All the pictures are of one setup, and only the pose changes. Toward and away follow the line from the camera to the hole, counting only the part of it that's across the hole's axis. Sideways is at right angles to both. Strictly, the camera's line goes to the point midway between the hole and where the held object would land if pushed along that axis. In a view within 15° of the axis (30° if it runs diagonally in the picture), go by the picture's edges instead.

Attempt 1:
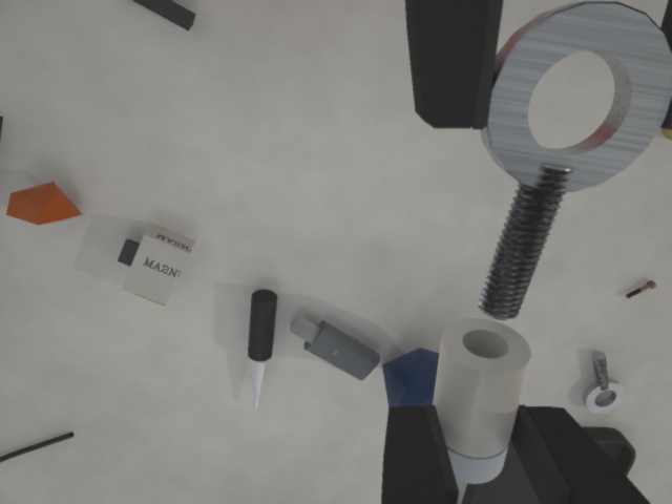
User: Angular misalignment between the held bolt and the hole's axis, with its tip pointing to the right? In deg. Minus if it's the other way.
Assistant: -7
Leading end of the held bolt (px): (496, 309)
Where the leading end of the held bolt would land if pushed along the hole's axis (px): (492, 330)
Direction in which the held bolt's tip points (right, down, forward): [-0.15, 0.89, 0.44]

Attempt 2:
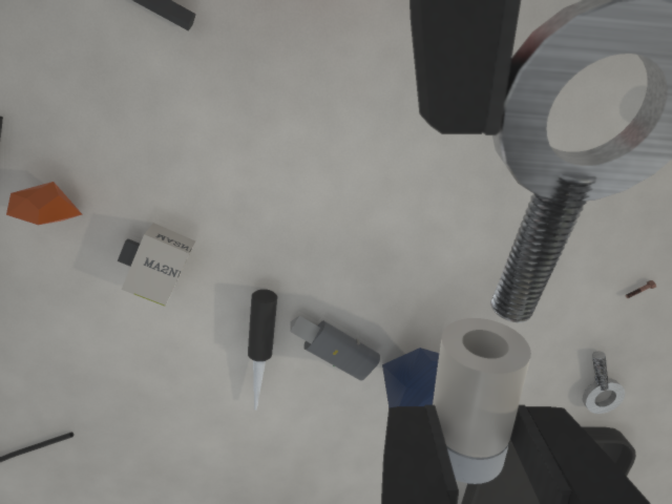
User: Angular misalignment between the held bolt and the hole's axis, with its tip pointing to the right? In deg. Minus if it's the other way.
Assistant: -8
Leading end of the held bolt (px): (510, 308)
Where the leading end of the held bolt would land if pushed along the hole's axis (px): (505, 334)
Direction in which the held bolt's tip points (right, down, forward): [-0.08, 0.79, 0.60]

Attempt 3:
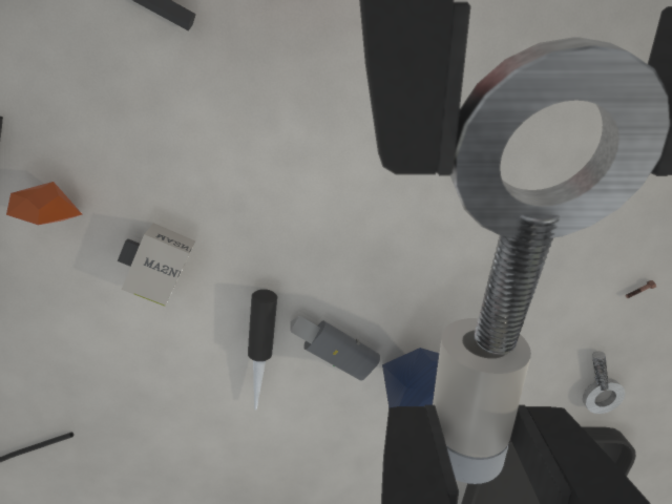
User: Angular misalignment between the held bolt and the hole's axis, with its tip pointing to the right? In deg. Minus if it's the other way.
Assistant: -4
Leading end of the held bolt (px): (494, 340)
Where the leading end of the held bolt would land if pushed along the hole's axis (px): (493, 343)
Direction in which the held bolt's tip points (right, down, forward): [0.00, 0.80, 0.60]

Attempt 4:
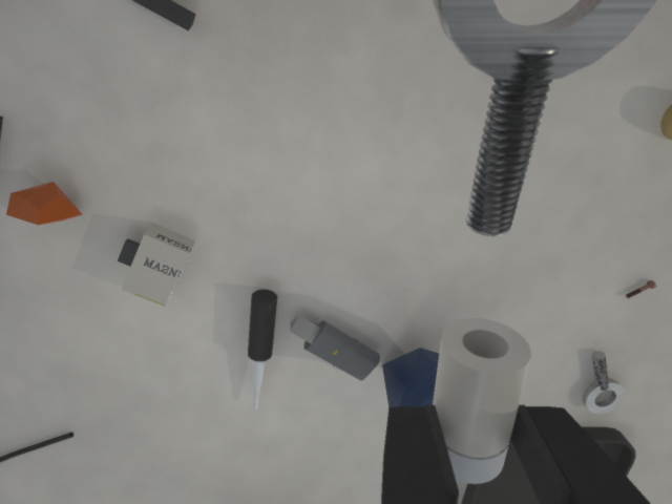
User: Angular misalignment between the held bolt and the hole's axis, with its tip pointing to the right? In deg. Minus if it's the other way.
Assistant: -3
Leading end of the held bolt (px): (487, 224)
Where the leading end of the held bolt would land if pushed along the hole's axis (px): (470, 331)
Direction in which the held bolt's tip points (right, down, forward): [0.01, 0.78, 0.63]

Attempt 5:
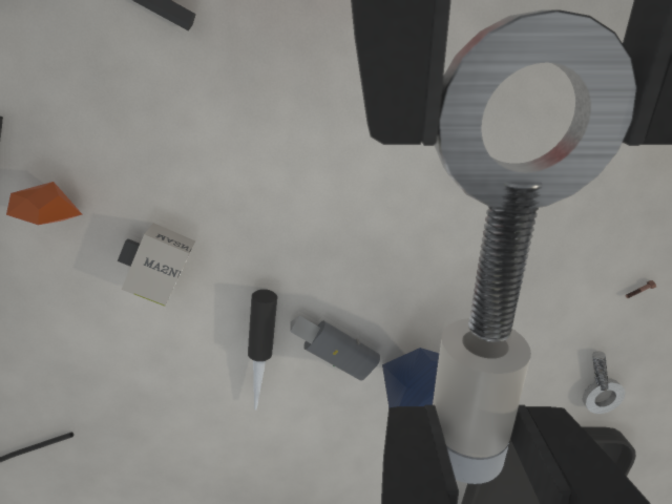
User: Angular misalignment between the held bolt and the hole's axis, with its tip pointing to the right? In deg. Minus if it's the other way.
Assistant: 0
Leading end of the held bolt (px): (489, 329)
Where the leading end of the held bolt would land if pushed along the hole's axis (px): (486, 344)
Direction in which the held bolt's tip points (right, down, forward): [0.00, 0.89, 0.46]

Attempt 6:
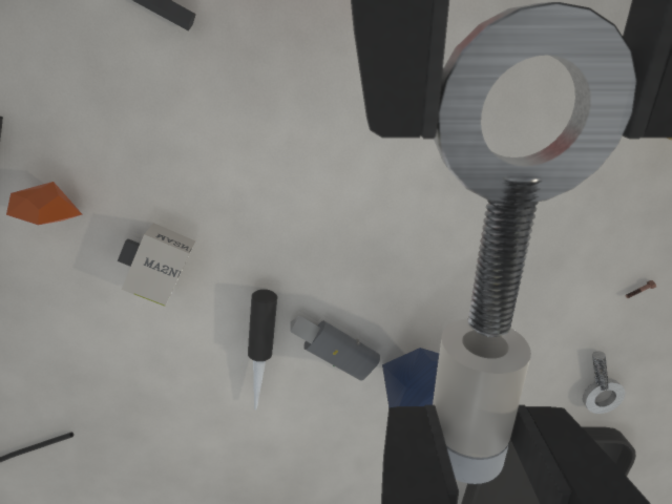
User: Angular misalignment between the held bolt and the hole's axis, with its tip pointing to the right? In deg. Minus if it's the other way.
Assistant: 0
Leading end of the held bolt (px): (488, 325)
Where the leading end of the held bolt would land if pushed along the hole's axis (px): (485, 343)
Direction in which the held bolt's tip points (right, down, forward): [0.00, 0.89, 0.46]

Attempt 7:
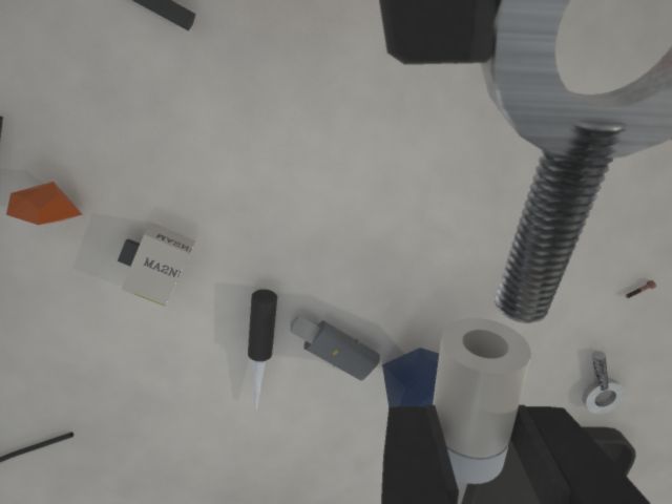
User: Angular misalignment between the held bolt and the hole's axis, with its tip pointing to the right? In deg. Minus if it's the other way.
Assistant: -5
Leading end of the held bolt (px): (519, 306)
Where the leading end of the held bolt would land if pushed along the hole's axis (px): (502, 386)
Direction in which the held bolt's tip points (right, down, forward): [-0.04, 0.81, 0.58]
